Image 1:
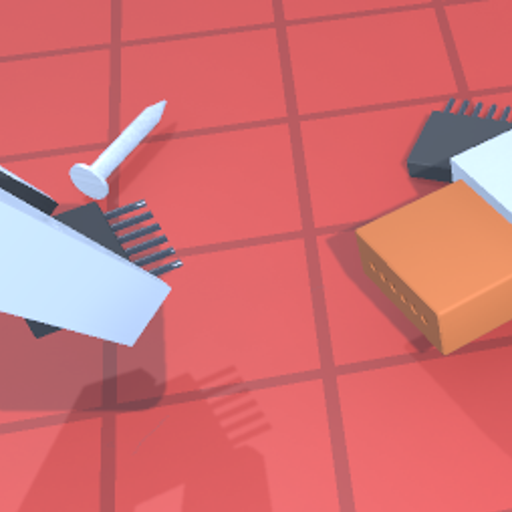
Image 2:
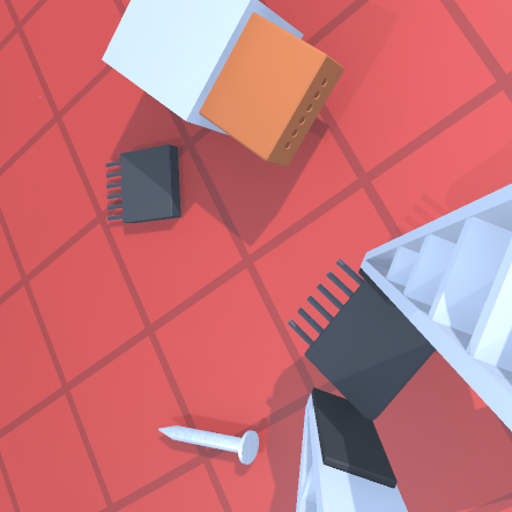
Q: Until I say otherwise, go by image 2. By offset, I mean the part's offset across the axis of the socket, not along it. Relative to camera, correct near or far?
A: Far

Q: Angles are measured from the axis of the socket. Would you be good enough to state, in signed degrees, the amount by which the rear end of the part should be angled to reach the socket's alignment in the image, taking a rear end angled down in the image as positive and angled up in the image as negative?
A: -5.1°

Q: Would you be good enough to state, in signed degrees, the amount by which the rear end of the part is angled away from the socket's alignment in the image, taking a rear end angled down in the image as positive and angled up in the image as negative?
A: +5.1°

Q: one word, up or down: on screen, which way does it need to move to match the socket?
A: up

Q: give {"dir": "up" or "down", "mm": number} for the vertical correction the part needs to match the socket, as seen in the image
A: {"dir": "up", "mm": 32.2}

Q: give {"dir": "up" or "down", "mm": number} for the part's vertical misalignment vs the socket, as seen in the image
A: {"dir": "down", "mm": 32.2}
